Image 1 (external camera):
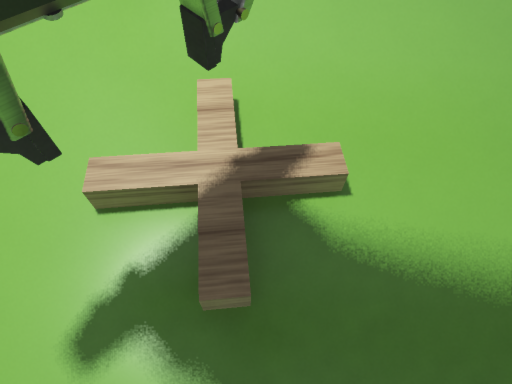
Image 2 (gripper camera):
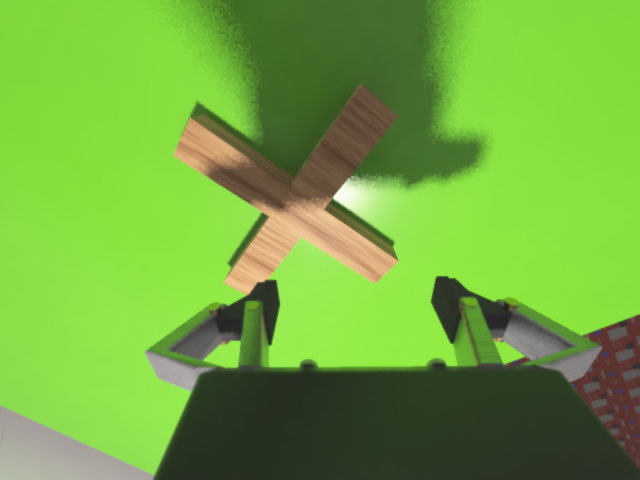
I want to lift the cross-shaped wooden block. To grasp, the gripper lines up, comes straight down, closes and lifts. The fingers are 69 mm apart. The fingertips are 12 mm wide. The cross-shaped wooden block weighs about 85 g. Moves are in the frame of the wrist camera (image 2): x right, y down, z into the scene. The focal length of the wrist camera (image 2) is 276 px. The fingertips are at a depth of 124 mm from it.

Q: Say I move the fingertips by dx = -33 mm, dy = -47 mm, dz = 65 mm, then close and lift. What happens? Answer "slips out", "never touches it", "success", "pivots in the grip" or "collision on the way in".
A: success

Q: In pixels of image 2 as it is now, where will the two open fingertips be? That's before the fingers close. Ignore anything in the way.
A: [245, 206] and [345, 202]

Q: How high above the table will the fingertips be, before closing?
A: 5 mm

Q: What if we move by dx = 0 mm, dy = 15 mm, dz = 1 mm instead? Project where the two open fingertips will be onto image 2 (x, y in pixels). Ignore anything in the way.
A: [279, 324] and [431, 322]

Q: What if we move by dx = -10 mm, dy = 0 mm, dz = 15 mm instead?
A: [264, 286] and [401, 283]
